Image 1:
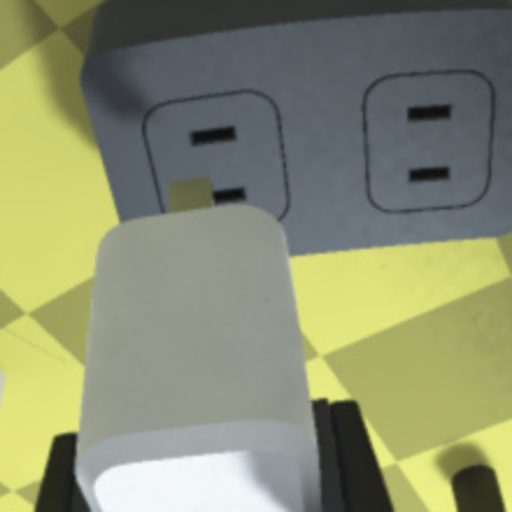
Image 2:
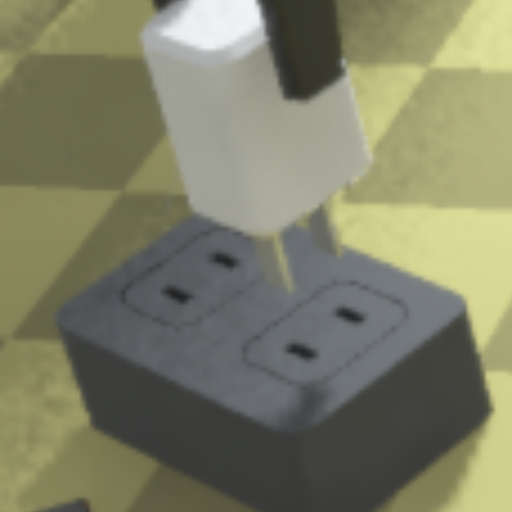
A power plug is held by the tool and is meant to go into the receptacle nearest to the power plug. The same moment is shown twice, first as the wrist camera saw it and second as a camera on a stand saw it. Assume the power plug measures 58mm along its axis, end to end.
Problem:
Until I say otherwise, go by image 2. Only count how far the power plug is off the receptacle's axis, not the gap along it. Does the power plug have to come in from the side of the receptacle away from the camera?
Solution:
No
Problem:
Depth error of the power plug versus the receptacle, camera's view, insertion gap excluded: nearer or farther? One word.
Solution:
nearer
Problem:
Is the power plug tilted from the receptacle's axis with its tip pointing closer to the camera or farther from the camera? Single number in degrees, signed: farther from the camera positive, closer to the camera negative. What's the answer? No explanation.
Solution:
-0.4
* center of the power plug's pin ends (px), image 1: [197, 214]
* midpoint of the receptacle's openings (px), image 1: [218, 166]
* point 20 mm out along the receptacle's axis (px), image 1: [223, 233]
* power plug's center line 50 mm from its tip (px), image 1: [206, 472]
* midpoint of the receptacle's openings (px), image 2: [325, 332]
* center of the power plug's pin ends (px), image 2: [305, 270]
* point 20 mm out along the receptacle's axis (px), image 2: [300, 247]
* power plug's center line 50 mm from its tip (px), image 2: [241, 41]
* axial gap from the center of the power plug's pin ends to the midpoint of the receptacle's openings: 17.8 mm
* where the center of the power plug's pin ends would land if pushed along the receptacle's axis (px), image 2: [327, 346]
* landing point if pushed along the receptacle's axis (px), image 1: [195, 156]
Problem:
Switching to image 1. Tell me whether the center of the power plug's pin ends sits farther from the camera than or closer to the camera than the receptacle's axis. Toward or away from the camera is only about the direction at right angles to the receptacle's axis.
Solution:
closer
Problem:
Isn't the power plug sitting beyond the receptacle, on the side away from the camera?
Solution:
No
